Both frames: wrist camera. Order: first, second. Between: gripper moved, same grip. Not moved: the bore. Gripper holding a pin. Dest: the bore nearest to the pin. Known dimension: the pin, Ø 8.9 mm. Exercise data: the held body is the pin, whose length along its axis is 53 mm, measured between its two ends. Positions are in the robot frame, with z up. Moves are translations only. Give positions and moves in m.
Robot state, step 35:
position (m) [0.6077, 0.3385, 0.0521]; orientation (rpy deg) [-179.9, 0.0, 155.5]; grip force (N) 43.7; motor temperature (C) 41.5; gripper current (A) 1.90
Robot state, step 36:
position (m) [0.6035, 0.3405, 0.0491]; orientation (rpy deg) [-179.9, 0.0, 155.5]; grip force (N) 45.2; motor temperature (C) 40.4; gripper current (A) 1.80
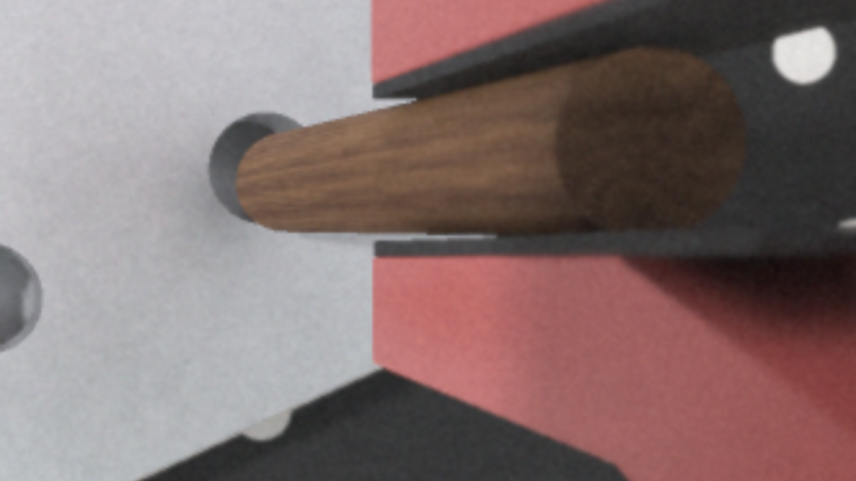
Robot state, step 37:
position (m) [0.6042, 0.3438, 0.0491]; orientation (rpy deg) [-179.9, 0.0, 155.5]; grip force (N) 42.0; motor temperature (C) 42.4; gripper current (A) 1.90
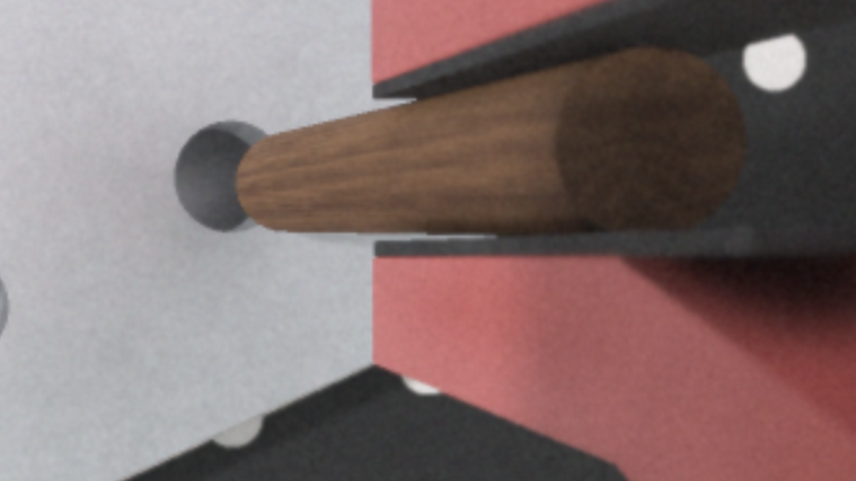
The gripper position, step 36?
[0.6035, 0.3405, 0.0491]
